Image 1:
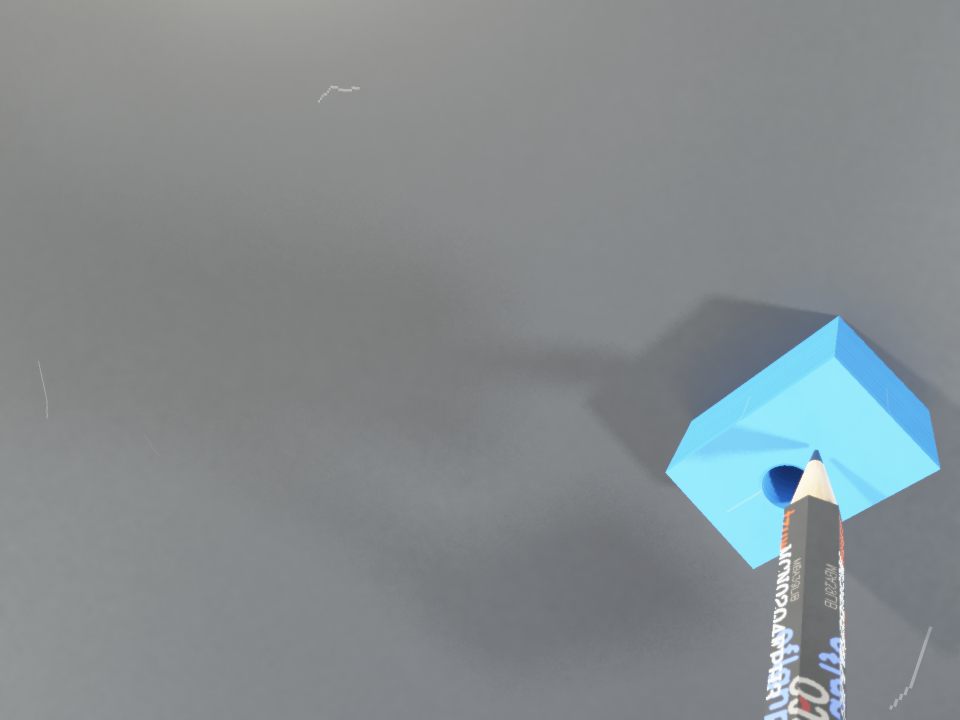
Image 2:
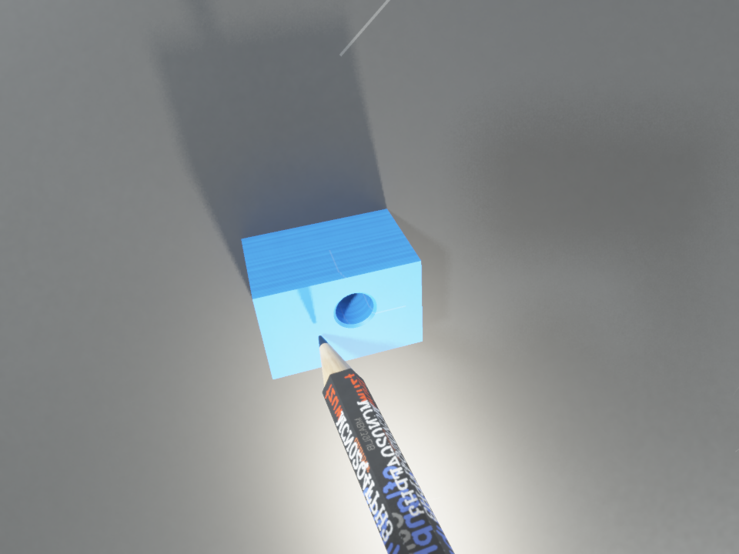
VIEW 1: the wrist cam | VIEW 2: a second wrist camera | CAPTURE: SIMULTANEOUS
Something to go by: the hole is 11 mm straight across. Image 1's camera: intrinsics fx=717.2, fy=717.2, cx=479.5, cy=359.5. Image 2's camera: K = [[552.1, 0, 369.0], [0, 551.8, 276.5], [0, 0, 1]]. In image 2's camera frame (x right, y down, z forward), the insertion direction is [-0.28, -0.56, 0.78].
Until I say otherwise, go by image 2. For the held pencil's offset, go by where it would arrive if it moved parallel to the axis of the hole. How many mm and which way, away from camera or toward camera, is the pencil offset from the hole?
3 mm away from the camera.
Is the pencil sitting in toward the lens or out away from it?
out
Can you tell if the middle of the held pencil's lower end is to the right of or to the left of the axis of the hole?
left
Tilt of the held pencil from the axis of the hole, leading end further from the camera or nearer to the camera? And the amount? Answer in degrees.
further, 6°
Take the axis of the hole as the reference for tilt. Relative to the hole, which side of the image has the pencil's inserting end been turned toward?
Left
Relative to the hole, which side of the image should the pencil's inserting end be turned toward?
Right
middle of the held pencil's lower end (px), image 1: (816, 451)
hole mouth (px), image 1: (788, 489)
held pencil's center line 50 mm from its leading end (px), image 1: (809, 630)
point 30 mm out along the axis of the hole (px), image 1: (773, 566)
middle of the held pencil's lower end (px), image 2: (320, 336)
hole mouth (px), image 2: (355, 310)
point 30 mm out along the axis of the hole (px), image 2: (388, 387)
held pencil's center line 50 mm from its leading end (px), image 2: (381, 469)
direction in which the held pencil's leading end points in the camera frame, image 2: [-0.32, -0.44, 0.84]
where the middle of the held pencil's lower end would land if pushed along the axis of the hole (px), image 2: (318, 332)
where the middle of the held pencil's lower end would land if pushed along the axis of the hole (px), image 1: (816, 447)
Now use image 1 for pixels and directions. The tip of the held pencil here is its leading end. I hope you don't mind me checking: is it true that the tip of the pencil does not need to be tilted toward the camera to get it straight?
Yes
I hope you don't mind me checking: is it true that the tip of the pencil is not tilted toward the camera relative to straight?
No
